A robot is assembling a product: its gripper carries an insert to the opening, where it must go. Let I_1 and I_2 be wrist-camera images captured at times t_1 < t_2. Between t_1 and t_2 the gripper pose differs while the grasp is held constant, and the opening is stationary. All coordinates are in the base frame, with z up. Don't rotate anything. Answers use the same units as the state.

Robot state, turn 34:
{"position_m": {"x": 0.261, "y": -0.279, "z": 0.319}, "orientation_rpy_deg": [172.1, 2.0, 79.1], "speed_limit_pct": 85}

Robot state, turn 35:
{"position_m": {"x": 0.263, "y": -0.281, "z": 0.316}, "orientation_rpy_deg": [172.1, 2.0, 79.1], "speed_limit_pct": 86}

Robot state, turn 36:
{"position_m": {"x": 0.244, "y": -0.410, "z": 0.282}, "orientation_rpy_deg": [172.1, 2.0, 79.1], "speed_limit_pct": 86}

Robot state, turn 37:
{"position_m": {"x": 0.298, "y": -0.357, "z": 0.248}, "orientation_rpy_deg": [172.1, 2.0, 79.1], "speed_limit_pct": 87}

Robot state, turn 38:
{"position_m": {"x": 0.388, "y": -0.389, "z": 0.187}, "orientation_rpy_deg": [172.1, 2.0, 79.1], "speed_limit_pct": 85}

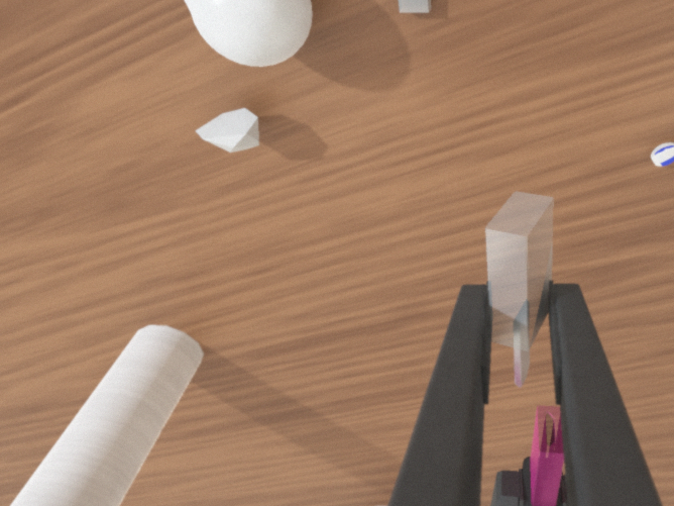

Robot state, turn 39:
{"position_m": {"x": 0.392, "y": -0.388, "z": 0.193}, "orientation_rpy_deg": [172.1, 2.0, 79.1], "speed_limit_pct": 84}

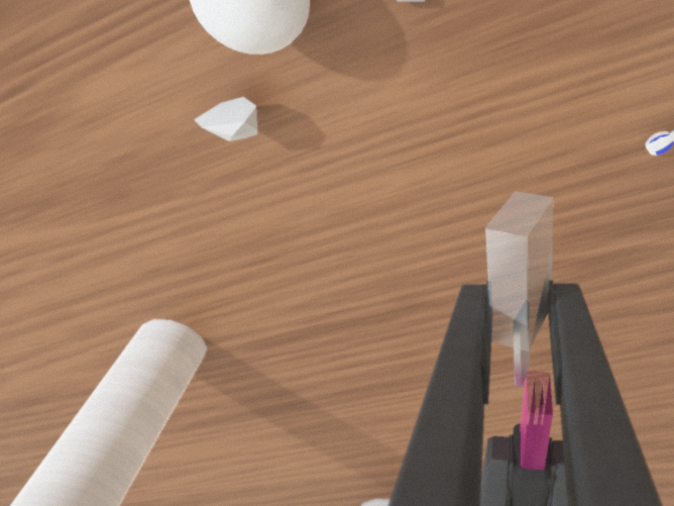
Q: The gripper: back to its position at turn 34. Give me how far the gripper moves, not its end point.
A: {"x": -0.131, "y": 0.109, "z": 0.126}
